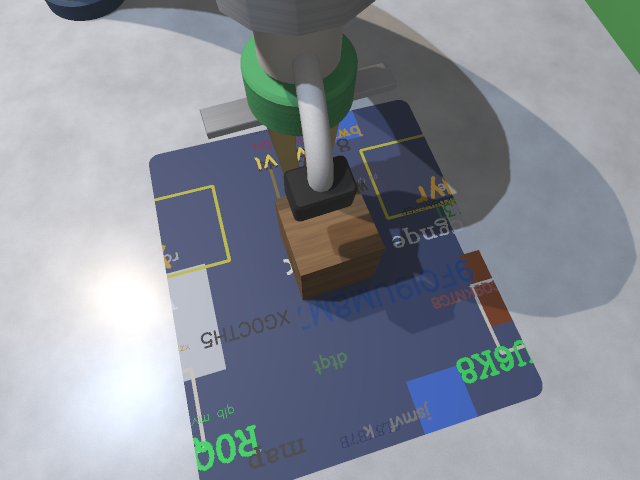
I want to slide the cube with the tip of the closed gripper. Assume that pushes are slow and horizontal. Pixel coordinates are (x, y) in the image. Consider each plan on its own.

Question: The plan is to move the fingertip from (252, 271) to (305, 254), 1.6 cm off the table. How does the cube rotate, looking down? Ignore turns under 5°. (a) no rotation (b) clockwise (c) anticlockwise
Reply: a

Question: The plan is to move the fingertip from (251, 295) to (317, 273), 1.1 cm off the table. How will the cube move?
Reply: It slides, and turns counterclockwise by about 20° (seen from above).

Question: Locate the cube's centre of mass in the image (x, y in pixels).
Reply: (327, 240)

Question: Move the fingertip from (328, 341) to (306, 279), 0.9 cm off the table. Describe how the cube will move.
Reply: It slides, and turns clockwise by about 10° (seen from above).

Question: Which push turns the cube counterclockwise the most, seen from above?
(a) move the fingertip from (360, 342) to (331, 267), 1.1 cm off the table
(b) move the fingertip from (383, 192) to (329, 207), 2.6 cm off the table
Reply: (b)

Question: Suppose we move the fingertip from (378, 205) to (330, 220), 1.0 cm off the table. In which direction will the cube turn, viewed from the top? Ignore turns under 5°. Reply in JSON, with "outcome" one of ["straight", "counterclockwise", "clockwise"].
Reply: {"outcome": "counterclockwise"}
